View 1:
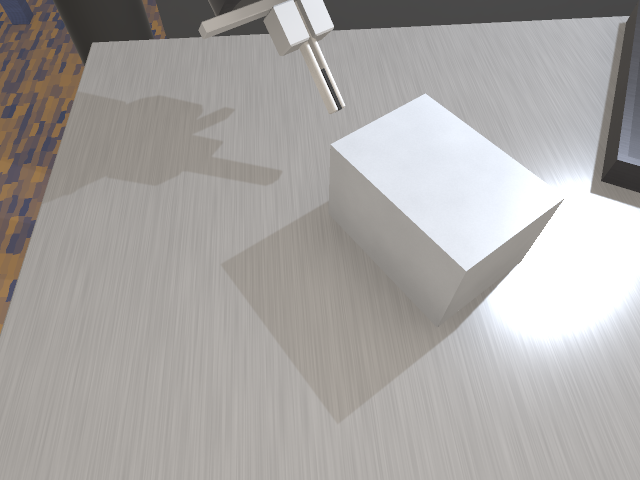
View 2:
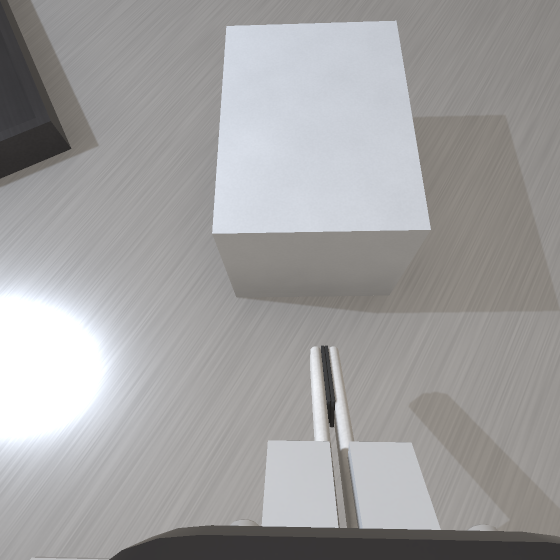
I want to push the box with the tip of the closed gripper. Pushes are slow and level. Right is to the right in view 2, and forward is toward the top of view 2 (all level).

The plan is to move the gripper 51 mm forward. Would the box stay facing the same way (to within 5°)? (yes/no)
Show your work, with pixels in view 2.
The push goes from (323, 357) to (318, 220).
In view 2, it goes mostly up.
The center of mass is at (311, 167). Projected to the push's height, it's at (312, 150).
The push's line passes through the center of mass.
Pushing up, through the center of mass, slides it with almost no turn.
Answer: yes

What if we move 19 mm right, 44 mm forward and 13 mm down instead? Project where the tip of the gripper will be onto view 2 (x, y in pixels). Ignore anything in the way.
(366, 252)

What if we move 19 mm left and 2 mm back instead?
(265, 364)

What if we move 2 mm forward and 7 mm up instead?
(324, 345)

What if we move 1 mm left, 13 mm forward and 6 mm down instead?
(317, 323)

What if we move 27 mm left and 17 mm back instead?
(240, 412)

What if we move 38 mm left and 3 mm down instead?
(208, 359)
